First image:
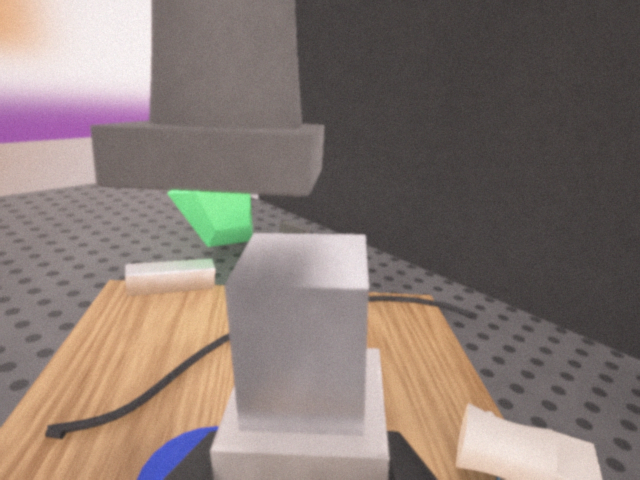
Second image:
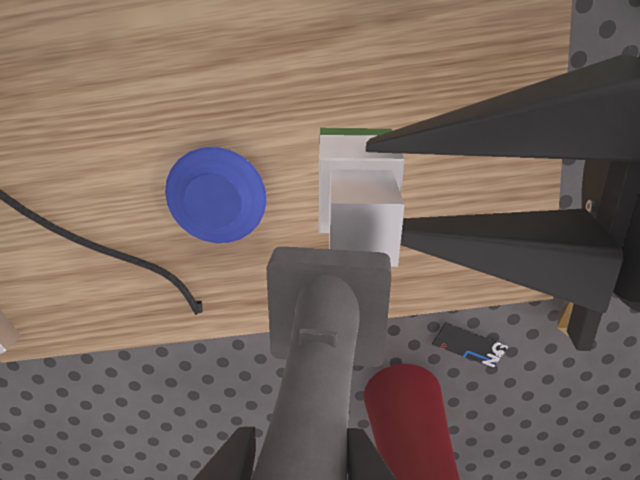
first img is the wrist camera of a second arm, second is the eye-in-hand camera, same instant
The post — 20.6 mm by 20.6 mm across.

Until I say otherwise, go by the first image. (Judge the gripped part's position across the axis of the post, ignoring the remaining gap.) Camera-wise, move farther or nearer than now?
Nearer

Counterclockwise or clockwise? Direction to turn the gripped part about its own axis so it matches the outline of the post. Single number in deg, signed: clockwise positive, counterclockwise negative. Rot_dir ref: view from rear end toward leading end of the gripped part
0

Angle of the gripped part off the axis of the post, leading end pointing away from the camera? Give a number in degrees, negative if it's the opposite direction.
-5

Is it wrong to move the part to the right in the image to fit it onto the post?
No

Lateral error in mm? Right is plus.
-11.9 mm
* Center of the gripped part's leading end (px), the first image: (227, 175)
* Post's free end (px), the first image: (303, 257)
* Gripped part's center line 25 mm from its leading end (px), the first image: (224, 21)
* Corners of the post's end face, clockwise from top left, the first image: (253, 233), (365, 234), (368, 288), (224, 285)
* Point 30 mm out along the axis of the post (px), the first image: (297, 60)
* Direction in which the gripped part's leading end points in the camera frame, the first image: [-0.04, 0.96, 0.28]
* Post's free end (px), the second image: (365, 236)
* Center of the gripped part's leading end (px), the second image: (330, 298)
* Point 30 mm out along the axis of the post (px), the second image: (375, 298)
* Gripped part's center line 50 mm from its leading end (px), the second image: (305, 451)
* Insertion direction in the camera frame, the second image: [0.01, -0.48, 0.88]
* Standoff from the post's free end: 11.1 mm
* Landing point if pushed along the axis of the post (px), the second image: (330, 276)
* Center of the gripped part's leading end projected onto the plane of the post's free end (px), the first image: (232, 233)

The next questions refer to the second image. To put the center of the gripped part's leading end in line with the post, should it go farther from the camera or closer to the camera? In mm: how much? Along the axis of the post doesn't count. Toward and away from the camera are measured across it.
Closer, 13.2 mm
